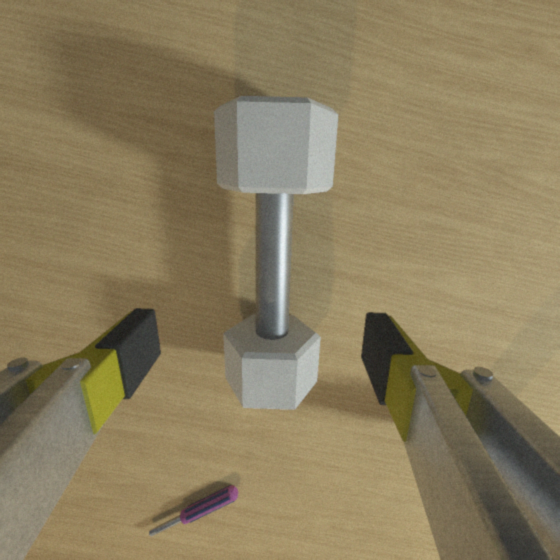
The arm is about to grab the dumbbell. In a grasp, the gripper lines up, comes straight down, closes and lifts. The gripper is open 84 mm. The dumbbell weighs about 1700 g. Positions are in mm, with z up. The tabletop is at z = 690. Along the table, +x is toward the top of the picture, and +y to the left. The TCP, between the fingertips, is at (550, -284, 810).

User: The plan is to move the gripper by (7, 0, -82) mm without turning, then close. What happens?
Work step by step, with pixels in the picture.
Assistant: Open fingertips: (206, 260) and (334, 262)
Their height above the table: 38 mm
Way in: clear.
The fingers overlap it by 5 mm from their tips.
They meet a corner or a slope.
That's too steep for friction to hold.
Answer: It slips out of the fingers as they lift.
